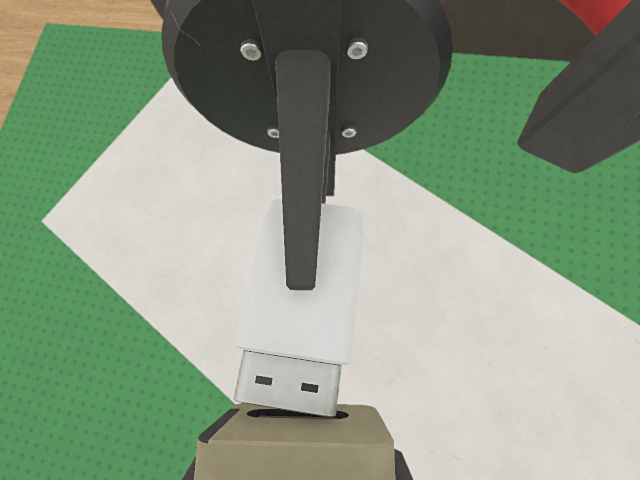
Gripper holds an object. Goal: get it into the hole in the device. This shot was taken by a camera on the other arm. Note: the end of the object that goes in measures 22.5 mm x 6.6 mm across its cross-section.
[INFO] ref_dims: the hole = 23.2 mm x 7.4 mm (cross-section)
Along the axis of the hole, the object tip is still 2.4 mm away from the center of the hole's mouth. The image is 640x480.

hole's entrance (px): (297, 413)
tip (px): (284, 407)
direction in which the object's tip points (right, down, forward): [-0.14, 0.94, -0.32]
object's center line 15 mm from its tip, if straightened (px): (287, 335)
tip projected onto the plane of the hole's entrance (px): (284, 419)

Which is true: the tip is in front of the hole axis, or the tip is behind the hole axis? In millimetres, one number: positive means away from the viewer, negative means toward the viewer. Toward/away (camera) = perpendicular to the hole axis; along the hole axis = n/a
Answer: -4

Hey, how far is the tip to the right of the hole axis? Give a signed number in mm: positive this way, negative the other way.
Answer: -3

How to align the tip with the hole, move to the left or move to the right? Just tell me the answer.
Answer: right

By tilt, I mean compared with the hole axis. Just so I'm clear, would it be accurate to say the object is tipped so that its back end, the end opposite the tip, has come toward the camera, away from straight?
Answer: No

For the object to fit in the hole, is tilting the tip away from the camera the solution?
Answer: Yes

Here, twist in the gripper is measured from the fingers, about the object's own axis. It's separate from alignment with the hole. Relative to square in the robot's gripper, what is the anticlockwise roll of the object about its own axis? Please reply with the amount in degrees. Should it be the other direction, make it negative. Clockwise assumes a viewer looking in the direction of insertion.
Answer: -0.3
